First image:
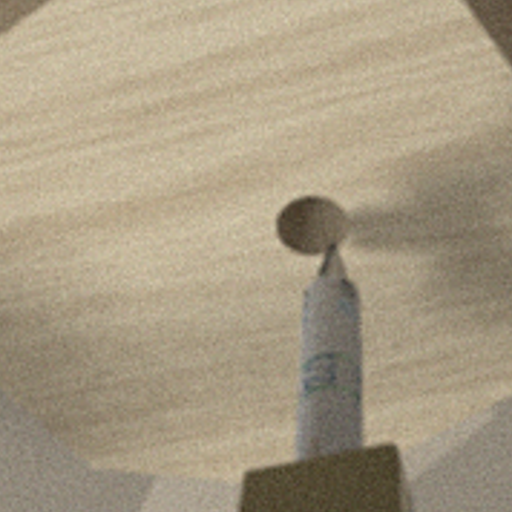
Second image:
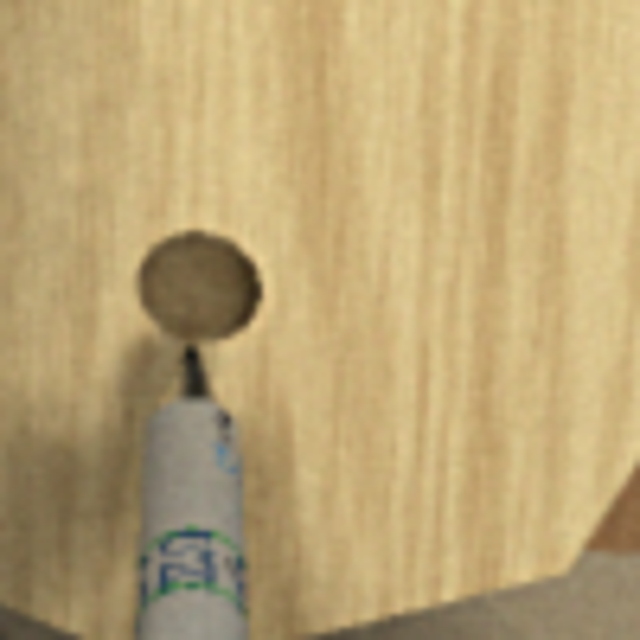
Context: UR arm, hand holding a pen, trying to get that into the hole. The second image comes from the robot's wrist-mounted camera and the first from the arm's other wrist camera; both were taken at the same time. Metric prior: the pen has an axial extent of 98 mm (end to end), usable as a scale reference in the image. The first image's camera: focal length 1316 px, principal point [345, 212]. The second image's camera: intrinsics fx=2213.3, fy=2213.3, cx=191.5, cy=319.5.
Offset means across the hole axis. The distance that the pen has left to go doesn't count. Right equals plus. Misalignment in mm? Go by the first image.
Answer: 3 mm
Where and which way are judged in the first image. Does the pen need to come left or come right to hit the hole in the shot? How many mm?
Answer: Left, 3 mm
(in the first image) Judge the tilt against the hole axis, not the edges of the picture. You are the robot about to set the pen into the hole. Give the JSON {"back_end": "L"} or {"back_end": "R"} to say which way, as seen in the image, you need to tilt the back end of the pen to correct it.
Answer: {"back_end": "R"}
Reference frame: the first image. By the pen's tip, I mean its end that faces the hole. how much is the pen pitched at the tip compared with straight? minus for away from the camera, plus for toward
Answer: -7°
